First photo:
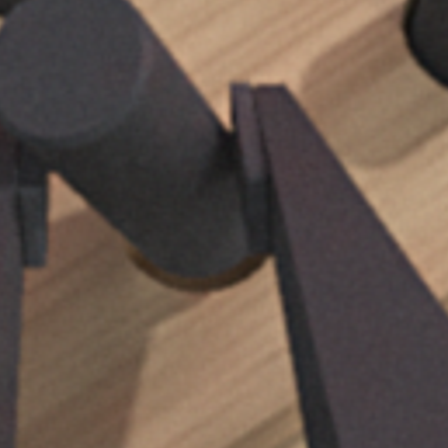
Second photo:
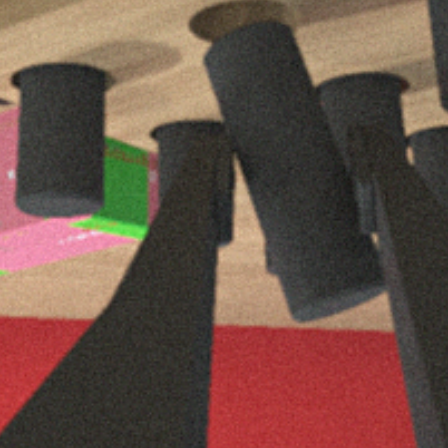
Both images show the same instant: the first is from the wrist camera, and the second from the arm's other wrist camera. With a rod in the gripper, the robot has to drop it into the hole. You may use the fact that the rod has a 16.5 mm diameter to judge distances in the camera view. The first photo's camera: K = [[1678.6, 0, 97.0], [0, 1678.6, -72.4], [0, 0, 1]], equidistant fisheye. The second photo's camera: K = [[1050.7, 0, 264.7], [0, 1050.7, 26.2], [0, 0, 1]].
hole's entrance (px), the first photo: (199, 211)
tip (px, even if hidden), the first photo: (201, 211)
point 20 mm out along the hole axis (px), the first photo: (201, 151)
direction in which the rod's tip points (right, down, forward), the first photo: [0.32, 0.44, 0.84]
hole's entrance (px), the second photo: (245, 23)
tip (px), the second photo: (246, 42)
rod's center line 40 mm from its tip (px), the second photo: (327, 262)
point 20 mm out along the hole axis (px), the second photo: (251, 132)
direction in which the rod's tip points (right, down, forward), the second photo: [-0.33, -0.86, 0.39]
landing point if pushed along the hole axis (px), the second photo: (245, 20)
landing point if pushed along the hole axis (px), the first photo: (200, 222)

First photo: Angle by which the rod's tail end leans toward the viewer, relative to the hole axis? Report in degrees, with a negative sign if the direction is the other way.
1.6

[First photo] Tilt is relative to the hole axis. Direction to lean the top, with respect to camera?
Away from the camera.

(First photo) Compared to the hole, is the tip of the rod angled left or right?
Right.

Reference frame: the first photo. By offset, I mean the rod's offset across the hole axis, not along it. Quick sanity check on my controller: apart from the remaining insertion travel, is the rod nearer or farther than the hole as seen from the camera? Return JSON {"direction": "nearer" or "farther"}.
{"direction": "nearer"}

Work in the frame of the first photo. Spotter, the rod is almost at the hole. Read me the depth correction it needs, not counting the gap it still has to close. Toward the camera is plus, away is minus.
-1.4 mm
